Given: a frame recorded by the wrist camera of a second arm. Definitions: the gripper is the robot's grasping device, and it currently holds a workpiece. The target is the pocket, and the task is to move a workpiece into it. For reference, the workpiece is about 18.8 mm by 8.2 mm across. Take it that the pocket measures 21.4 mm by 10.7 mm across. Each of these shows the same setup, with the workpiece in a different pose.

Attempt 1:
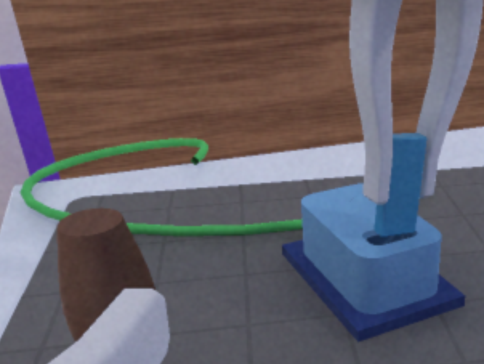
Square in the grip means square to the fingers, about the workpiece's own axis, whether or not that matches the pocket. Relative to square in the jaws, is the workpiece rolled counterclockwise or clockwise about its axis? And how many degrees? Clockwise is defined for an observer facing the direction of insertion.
clockwise, 6°
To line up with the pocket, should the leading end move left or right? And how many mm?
left, 2 mm
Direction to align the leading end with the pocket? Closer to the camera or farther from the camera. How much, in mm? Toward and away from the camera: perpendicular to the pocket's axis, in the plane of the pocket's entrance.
0 mm

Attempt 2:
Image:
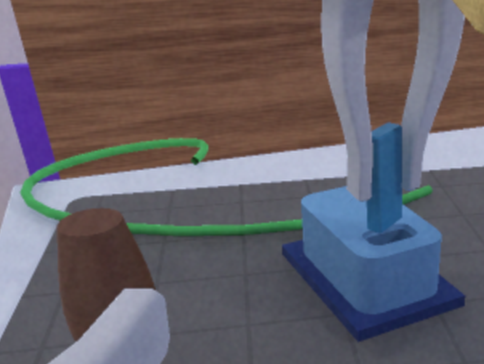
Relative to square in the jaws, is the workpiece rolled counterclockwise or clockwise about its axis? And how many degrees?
counterclockwise, 26°
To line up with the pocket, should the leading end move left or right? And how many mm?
right, 2 mm
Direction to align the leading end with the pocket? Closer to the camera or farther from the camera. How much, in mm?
closer, 1 mm

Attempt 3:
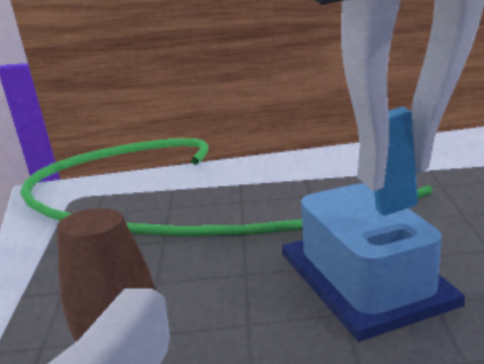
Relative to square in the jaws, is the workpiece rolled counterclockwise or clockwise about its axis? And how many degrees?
clockwise, 12°
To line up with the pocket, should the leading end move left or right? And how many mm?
left, 3 mm
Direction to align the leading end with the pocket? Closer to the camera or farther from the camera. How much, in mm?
closer, 4 mm

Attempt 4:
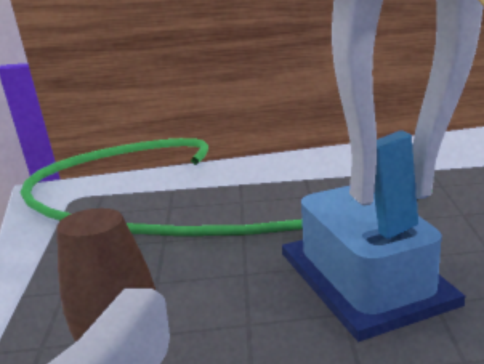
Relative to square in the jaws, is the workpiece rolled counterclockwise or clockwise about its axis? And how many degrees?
counterclockwise, 8°
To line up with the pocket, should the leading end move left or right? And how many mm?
left, 4 mm
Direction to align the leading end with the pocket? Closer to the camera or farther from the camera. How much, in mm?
closer, 2 mm

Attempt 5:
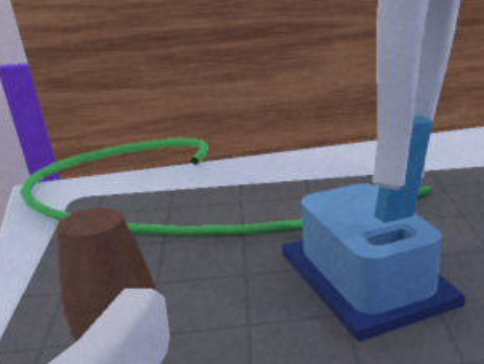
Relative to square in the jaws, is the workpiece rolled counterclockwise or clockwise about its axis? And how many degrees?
clockwise, 27°
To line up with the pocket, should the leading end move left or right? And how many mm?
left, 2 mm
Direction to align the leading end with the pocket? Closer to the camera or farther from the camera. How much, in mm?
farther, 2 mm
